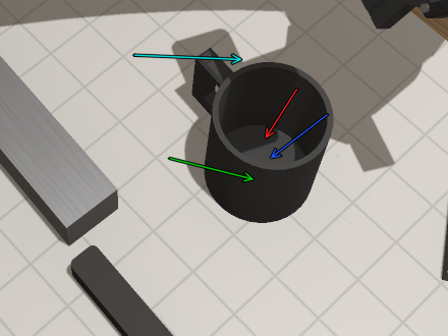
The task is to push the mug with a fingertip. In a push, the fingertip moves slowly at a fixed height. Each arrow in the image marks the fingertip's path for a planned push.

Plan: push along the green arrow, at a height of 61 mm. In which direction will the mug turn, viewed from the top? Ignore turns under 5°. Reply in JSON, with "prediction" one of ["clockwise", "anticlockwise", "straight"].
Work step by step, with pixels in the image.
The push goes from [169, 158] to [252, 178].
In the image, it goes mostly right.
The center of mass is at [257, 141]. Projected to the push's height, it's at [261, 122].
The push's line passes below the center of mass.
Pushing right, below the center of mass, turns it counterclockwise.
Answer: {"prediction": "anticlockwise"}
